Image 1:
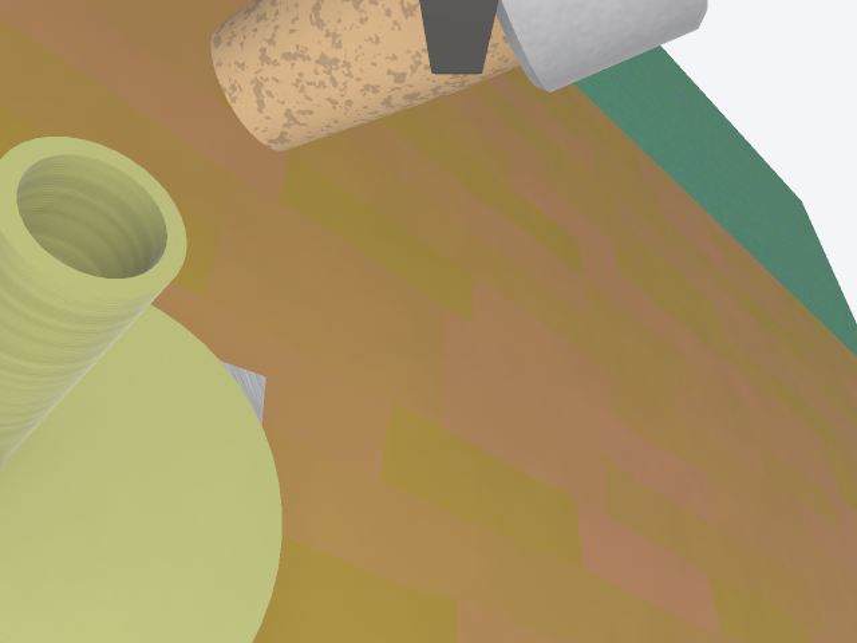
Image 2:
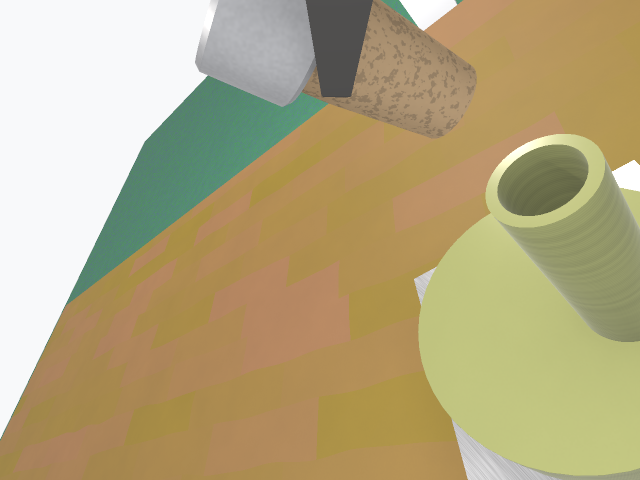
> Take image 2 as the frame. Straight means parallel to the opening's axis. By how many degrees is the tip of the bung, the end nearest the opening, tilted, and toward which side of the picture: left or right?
21° to the right

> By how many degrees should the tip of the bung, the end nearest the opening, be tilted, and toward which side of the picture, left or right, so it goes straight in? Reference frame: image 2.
21° to the left

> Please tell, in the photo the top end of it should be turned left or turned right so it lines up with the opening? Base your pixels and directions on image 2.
right

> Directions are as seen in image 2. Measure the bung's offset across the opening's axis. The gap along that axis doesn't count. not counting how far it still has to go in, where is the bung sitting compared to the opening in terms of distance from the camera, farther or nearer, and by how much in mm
farther, 1.0 mm

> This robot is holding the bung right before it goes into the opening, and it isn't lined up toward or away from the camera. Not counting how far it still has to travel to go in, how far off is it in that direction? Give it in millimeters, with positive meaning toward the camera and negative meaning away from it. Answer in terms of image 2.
-1.0 mm

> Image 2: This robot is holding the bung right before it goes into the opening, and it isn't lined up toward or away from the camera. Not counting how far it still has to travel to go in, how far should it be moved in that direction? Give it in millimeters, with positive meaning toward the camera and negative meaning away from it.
+1.0 mm

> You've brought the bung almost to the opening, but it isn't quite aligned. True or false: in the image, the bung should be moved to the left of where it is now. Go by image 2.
False
